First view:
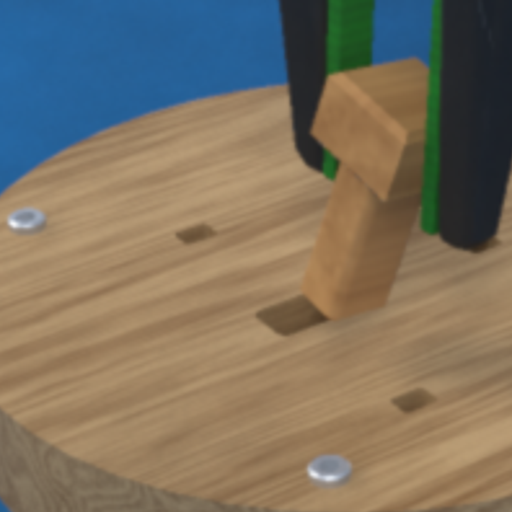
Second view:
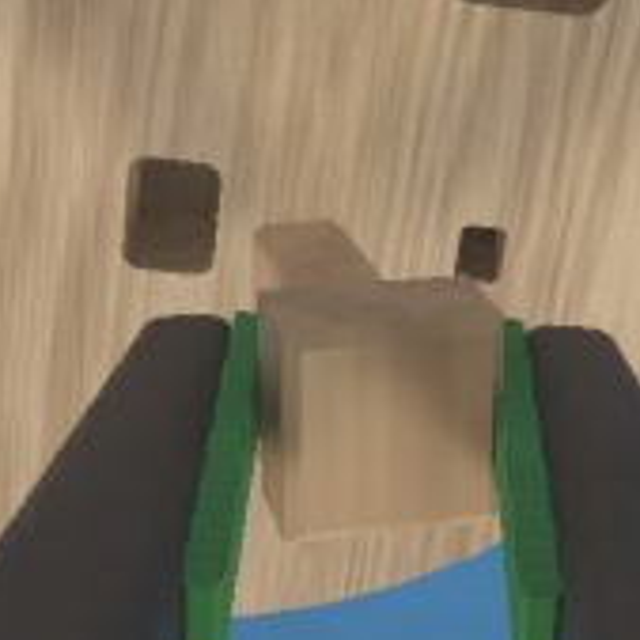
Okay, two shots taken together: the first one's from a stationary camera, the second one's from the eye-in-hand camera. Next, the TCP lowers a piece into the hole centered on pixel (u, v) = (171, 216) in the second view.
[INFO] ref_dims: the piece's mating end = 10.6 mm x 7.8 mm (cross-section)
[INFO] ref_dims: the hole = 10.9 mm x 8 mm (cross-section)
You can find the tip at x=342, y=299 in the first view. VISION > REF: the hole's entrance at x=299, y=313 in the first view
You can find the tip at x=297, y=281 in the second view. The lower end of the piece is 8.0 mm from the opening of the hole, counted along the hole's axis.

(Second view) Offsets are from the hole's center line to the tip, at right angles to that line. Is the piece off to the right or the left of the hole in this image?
The right
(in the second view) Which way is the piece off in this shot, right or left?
It's off to the right.
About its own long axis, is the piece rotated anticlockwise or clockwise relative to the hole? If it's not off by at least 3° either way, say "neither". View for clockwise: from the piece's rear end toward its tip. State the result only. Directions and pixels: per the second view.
Anticlockwise
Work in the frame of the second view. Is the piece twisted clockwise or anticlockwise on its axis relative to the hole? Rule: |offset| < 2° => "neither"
Anticlockwise
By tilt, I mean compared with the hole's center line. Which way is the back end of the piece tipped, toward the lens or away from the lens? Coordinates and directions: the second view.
Toward the lens
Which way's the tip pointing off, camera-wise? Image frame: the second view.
Away from the camera.
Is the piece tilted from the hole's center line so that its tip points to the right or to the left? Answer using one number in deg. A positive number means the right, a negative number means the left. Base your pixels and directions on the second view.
-12.6
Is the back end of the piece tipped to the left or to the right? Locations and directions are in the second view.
right
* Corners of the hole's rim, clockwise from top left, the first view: x=250, y=313, x=316, y=288, x=348, y=312, x=283, y=338
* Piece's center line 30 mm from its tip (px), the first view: x=405, y=112
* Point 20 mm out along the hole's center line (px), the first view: x=292, y=184
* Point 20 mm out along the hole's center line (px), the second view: x=140, y=334
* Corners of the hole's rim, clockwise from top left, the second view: x=128, y=153, x=223, y=165, x=212, y=277, x=120, y=266
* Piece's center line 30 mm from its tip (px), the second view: x=387, y=419
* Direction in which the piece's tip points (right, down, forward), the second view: [-0.24, -0.30, 0.92]
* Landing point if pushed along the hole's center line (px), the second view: x=302, y=237
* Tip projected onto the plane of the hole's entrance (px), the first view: x=344, y=349
